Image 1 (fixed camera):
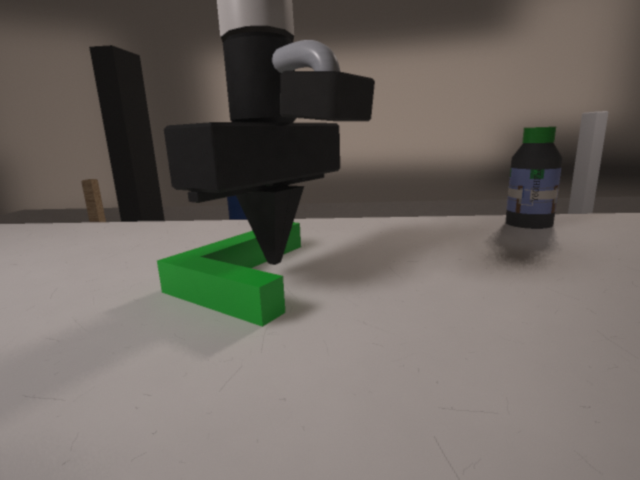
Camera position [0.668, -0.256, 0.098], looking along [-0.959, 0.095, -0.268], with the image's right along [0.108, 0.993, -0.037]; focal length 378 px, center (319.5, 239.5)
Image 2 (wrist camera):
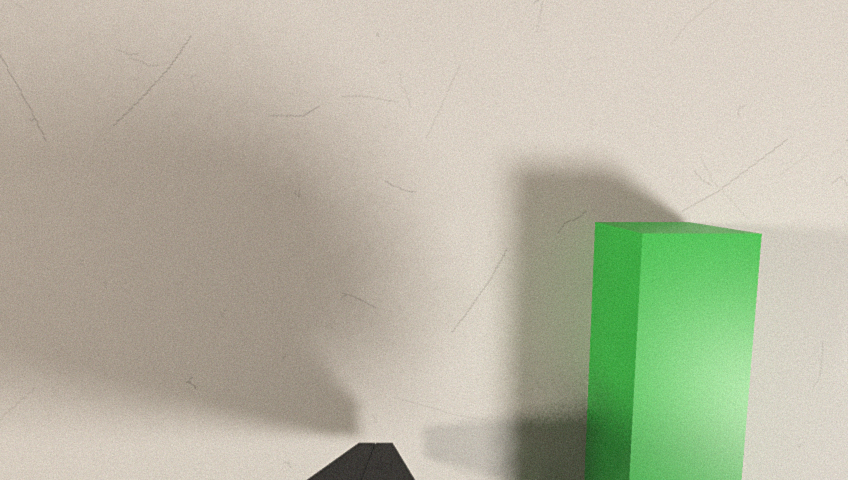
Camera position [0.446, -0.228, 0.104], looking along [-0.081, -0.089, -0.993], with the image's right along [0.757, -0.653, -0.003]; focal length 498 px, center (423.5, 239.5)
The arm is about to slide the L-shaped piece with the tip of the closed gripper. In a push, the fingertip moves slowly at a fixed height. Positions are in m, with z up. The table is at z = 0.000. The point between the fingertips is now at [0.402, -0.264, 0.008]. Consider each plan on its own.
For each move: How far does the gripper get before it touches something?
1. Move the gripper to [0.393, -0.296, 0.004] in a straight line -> About 0.020 m
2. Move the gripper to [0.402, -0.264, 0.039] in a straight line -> All the way
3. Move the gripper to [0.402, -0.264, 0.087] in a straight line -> All the way
